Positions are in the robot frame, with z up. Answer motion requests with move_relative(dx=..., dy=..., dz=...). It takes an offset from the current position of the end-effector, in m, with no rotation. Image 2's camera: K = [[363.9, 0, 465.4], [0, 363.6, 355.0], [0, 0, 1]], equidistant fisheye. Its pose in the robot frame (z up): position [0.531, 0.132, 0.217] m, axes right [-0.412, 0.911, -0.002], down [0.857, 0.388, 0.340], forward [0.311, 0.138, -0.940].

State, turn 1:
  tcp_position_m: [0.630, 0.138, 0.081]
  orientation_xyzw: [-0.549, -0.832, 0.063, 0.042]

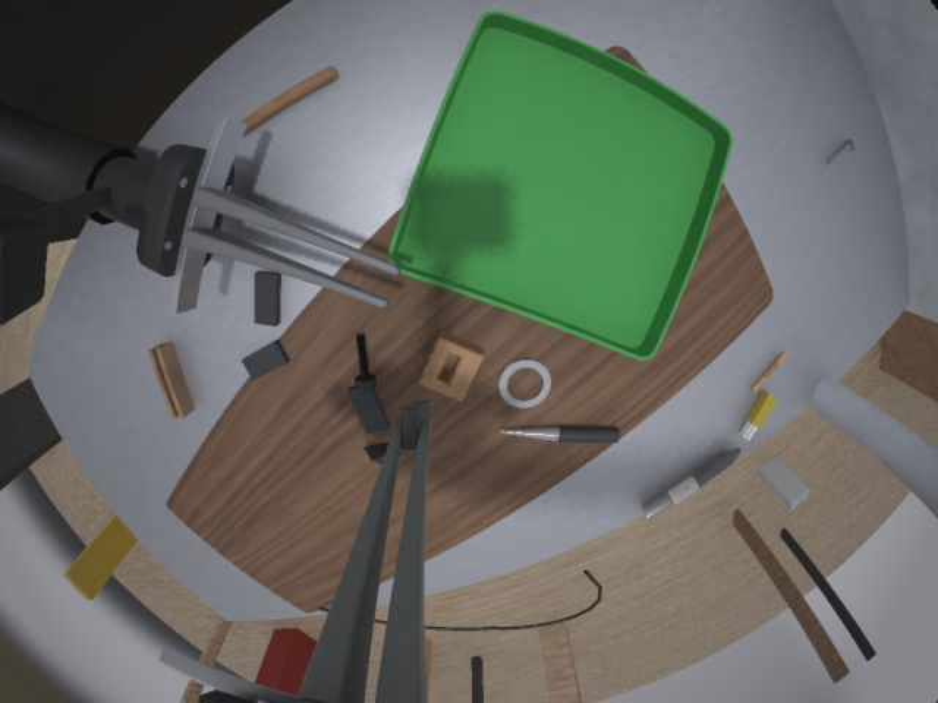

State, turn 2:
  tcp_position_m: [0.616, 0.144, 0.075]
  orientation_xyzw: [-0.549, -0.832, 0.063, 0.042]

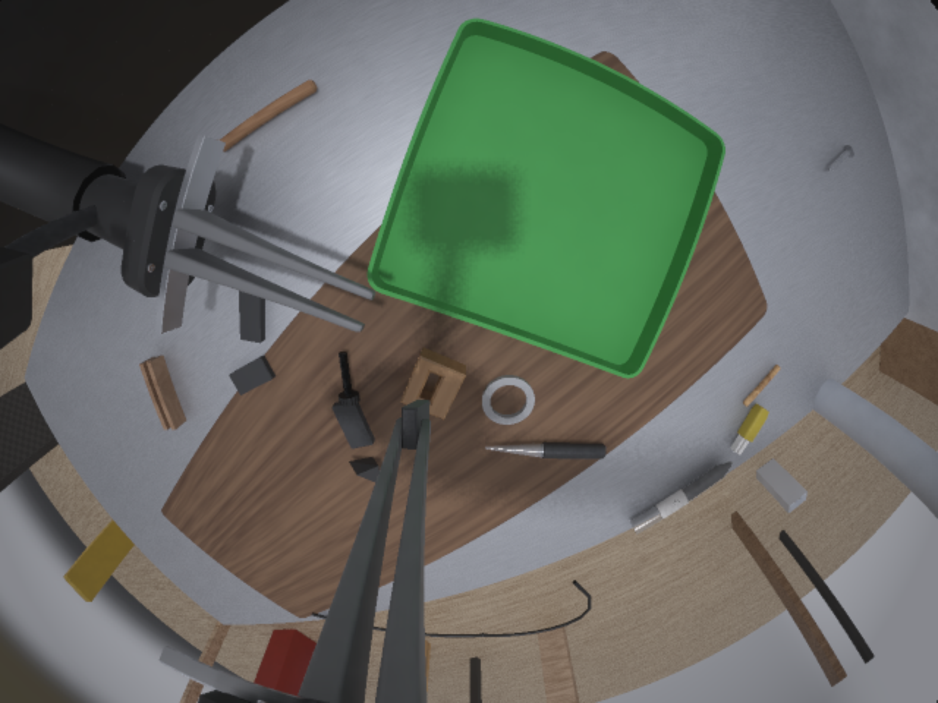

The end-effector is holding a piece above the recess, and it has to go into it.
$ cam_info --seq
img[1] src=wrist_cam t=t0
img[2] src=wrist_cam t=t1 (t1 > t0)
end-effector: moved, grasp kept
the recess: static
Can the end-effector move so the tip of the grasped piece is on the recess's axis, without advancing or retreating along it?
move_relative(dx=0.001, dy=0.000, dz=0.000)

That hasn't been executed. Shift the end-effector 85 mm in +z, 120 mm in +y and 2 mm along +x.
move_relative(dx=0.002, dy=0.120, dz=0.085)

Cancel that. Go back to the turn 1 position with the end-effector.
move_relative(dx=0.014, dy=-0.006, dz=0.006)
